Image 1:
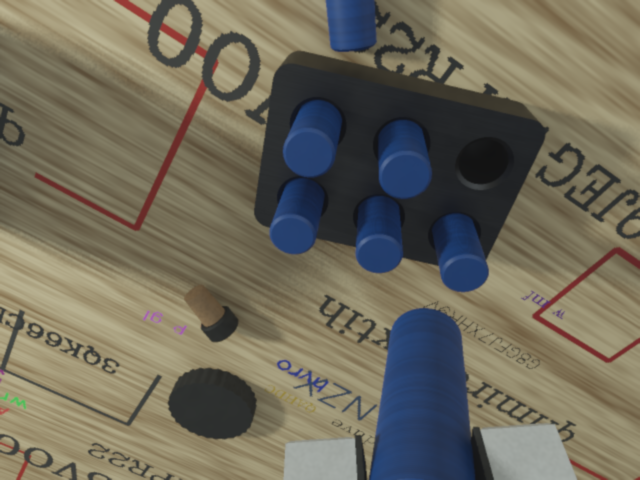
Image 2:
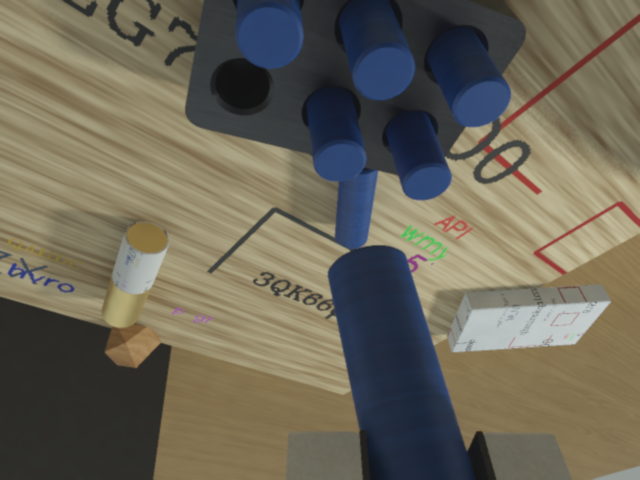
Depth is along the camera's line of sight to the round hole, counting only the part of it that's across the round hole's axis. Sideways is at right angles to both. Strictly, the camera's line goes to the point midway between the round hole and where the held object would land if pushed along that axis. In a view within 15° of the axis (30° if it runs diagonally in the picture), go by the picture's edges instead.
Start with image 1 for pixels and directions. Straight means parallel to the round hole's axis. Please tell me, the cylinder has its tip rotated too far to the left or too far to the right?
Too far to the right.
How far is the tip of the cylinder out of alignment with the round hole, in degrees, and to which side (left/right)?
3 degrees, right
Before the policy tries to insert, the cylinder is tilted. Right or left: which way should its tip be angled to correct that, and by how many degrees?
Left, 3 degrees
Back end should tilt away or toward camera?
away
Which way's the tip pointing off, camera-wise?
Away from the camera.
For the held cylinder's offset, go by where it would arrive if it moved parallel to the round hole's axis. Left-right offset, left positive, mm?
30.1 mm
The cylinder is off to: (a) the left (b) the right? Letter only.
a
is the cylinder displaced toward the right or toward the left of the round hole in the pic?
toward the left
